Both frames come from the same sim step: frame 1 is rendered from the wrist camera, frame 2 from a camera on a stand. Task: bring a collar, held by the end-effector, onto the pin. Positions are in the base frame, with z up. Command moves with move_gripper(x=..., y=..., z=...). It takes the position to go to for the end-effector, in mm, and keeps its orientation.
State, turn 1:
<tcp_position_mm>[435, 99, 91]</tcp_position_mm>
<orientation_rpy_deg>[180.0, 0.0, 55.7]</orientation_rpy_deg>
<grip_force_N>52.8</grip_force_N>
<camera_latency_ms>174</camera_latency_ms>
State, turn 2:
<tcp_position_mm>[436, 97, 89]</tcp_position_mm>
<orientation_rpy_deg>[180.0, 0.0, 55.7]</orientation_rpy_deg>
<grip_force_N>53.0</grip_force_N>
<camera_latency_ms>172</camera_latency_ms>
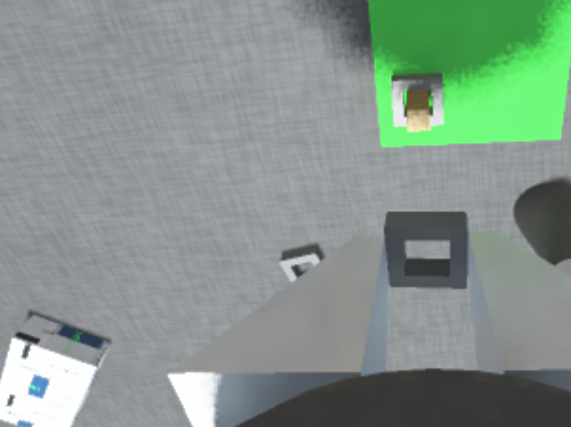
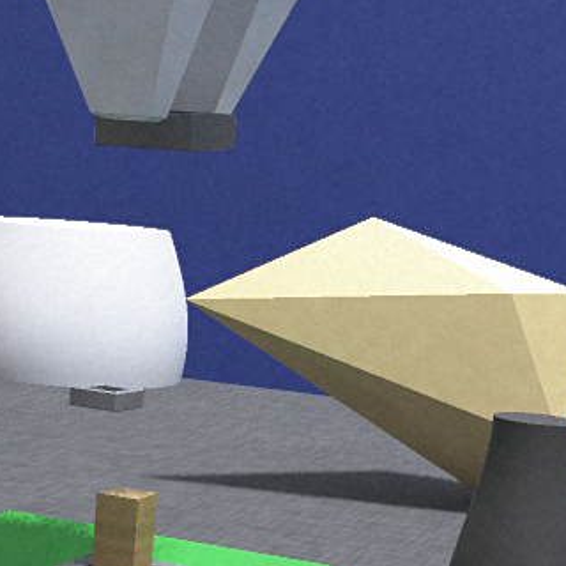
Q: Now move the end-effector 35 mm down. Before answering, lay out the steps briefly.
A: Now at [436, 97, 89]
Move by [0, 0, -35]
x: 436 + 0 = 436
y: 97 + 0 = 97
z: 89 - 35 = 54
Answer: move_gripper(x=436, y=97, z=54)
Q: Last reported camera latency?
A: 172 ms
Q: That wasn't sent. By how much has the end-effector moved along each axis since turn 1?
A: [1, -2, -2]
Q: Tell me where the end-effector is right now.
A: [436, 97, 89]
